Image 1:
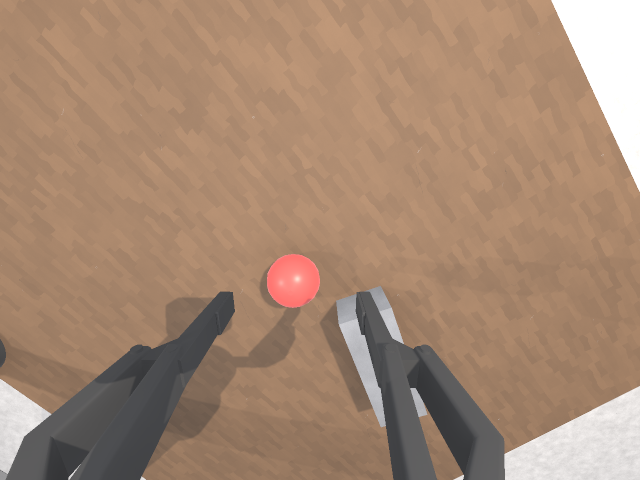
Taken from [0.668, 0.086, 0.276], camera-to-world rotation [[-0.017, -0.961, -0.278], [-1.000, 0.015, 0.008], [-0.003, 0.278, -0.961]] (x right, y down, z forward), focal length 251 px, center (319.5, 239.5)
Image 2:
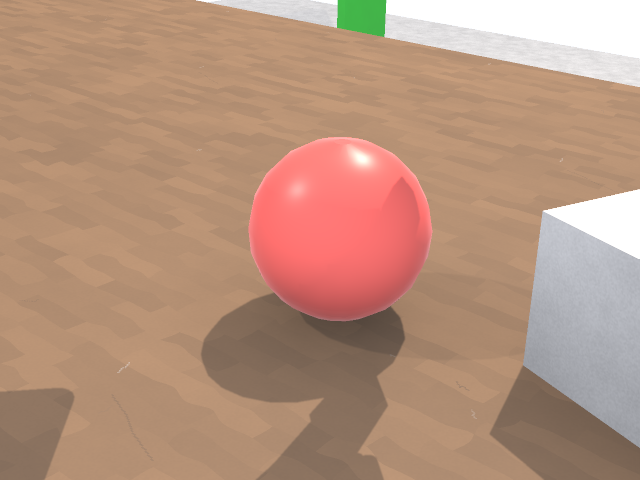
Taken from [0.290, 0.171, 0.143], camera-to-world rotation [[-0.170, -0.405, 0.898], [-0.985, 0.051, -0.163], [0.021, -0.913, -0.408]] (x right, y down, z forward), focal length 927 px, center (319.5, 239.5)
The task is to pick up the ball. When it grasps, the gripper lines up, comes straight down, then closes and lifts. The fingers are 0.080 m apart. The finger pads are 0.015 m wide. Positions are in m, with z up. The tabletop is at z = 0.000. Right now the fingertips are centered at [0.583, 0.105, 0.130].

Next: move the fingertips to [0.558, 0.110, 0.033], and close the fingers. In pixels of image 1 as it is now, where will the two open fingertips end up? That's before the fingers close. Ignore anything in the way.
[262, 275] and [338, 275]

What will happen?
It's held firmly, and lifts cleanly.
